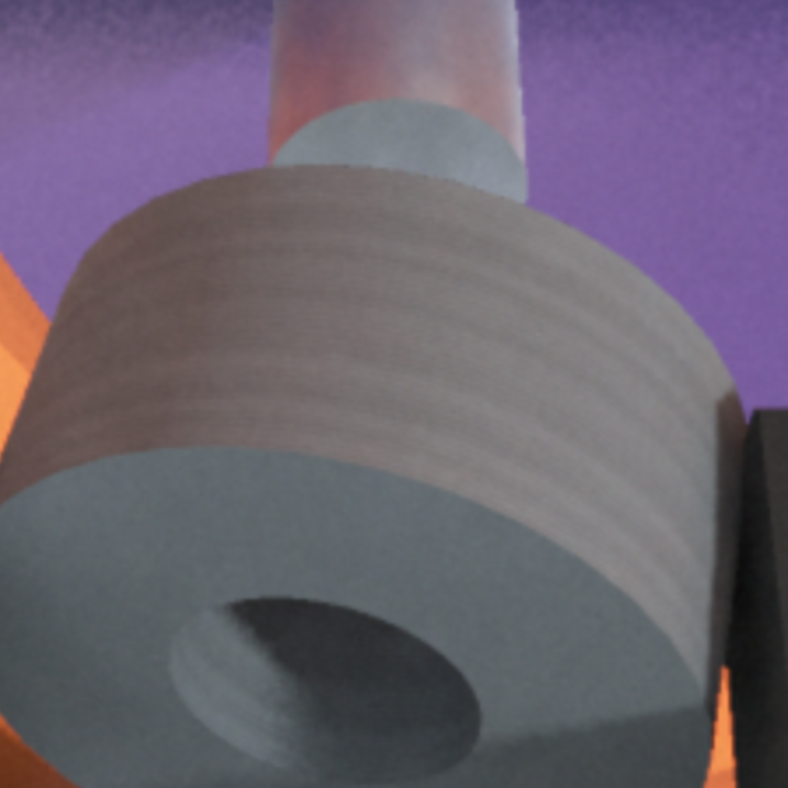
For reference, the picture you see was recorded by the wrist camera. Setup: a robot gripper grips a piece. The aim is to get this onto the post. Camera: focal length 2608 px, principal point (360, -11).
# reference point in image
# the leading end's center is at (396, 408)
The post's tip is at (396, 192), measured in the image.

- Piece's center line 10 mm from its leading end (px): (357, 564)
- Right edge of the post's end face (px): (527, 190)
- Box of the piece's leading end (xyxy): [58, 160, 747, 619]
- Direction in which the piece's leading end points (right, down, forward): [0.21, -0.66, 0.72]
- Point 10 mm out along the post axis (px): (398, 327)
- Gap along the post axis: 14.4 mm
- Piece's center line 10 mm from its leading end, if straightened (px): (398, 566)
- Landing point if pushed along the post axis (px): (393, 210)
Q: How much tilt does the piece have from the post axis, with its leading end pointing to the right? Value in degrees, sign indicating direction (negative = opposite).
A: 12.0
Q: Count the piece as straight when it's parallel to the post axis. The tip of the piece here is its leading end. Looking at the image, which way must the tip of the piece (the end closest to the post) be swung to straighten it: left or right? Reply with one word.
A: left
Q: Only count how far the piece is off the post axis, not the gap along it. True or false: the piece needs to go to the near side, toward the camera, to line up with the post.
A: True
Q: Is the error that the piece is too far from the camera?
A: Yes
